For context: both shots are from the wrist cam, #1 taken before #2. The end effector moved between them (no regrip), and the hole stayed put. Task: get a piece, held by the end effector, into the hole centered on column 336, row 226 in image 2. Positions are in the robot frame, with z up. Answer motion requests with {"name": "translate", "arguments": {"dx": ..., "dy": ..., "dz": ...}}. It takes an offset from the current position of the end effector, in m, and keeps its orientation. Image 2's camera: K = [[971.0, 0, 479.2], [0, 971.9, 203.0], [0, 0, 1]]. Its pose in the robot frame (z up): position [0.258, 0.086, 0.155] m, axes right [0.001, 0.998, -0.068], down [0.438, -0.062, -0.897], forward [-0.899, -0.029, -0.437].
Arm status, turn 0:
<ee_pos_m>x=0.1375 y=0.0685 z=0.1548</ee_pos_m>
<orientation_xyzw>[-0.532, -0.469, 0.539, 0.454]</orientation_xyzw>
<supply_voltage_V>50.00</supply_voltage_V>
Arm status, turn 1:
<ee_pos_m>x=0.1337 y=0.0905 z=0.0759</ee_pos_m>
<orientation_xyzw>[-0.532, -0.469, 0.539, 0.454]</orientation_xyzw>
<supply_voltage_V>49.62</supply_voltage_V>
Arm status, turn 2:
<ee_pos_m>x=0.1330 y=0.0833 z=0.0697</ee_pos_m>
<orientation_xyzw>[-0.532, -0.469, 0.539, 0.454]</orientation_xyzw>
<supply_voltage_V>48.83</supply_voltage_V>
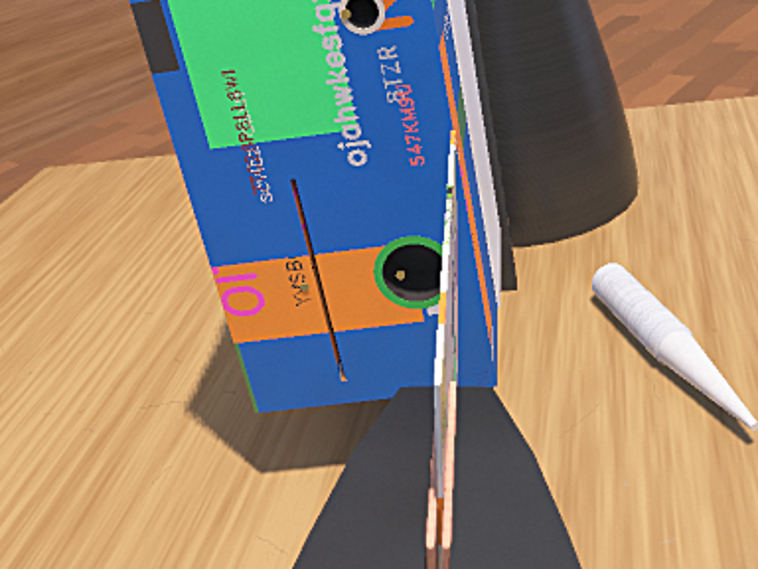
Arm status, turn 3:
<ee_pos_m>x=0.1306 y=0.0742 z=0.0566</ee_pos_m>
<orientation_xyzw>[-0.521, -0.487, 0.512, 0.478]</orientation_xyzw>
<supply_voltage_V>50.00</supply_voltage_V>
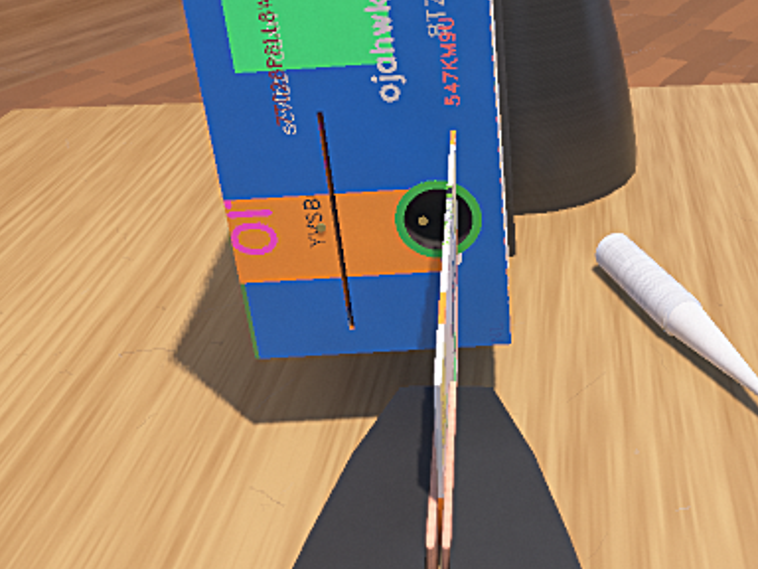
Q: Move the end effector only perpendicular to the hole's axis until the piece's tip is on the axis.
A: {"name": "translate", "arguments": {"dx": 0.0000, "dy": -0.0263, "dz": 0.0033}}

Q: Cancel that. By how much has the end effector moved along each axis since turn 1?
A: x=-0.0031 y=-0.0163 z=-0.0193
